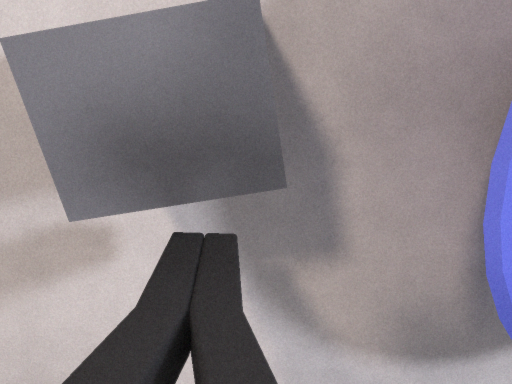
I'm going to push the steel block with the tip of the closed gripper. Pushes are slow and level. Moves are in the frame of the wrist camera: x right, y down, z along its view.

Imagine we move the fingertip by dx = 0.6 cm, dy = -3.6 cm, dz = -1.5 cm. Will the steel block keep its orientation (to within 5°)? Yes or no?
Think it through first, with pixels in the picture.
The push goes from (204, 254) to (223, 102).
In the picture, it goes mostly up.
The center of mass is at (175, 96). Projected to the push's height, it's at (167, 104).
The push's line passes right of the center of mass.
Pushing up, right of the center of mass, turns it counterclockwise.
Answer: No

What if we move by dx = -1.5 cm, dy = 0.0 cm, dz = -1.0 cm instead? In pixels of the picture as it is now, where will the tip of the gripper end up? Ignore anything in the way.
(133, 261)
